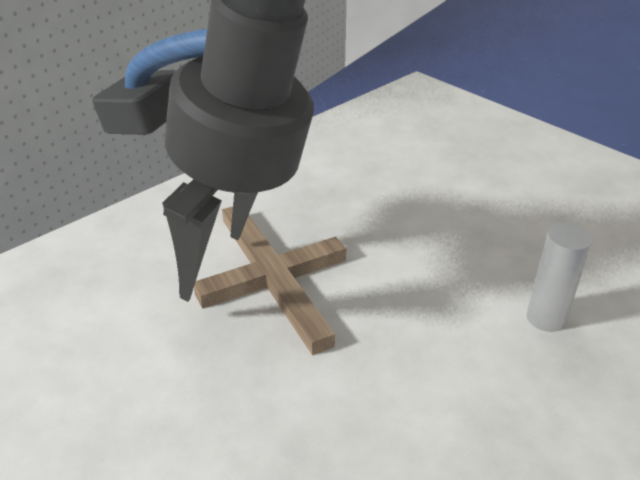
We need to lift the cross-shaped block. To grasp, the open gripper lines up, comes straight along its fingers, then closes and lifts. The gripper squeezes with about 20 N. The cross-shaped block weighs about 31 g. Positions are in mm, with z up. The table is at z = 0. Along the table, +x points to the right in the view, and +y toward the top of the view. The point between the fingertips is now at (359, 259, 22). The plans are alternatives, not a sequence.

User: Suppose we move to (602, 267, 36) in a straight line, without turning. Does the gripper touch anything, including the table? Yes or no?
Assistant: Yes

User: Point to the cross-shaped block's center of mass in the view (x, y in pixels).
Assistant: (272, 270)

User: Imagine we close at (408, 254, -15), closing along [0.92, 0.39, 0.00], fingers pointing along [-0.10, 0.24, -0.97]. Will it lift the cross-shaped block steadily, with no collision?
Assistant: No.

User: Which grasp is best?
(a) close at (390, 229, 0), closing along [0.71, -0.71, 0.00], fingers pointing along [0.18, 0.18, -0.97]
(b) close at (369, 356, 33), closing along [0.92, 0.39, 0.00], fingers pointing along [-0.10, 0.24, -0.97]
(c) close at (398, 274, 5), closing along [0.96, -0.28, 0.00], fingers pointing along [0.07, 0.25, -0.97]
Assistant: (c)

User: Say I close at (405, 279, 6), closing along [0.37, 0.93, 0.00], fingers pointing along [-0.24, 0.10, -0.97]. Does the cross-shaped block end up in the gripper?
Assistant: Yes

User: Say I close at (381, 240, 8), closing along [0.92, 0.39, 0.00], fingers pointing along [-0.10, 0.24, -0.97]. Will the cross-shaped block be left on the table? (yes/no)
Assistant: yes

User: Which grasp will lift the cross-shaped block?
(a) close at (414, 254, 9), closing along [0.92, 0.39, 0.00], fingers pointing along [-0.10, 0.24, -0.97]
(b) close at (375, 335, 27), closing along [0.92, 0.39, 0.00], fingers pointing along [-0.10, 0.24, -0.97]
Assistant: (a)
